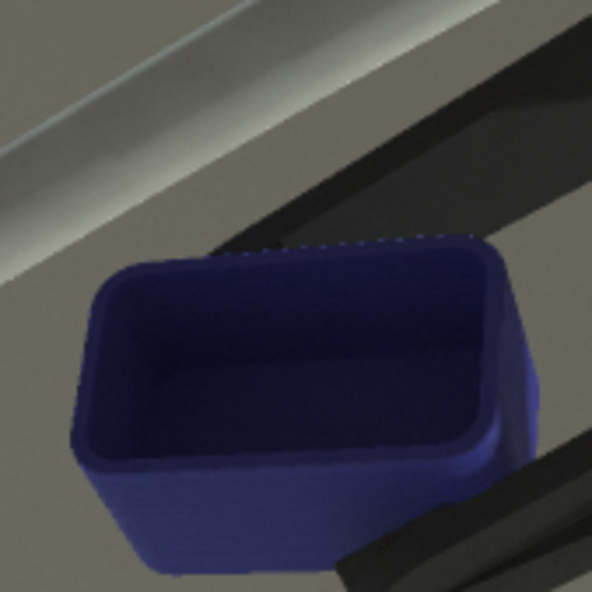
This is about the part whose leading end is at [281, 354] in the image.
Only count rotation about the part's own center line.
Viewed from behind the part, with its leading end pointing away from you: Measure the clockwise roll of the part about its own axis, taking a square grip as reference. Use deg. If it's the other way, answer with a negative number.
-31

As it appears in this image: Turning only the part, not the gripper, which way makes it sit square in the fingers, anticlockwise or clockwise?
anticlockwise

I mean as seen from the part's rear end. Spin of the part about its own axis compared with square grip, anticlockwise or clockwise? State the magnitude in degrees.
31° anticlockwise

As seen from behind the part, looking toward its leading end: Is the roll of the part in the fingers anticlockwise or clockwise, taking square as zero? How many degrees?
31° anticlockwise
